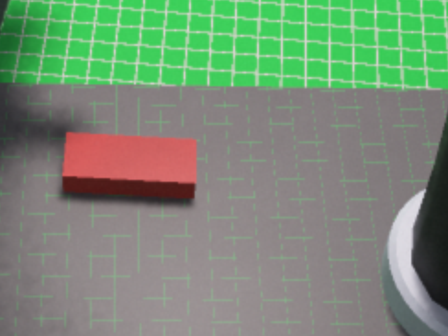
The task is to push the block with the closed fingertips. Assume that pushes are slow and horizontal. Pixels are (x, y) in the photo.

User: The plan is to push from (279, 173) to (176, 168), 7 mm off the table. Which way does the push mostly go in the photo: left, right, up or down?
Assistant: left

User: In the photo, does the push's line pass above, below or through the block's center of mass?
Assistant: Through it

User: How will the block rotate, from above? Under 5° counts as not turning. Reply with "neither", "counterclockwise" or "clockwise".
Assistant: neither
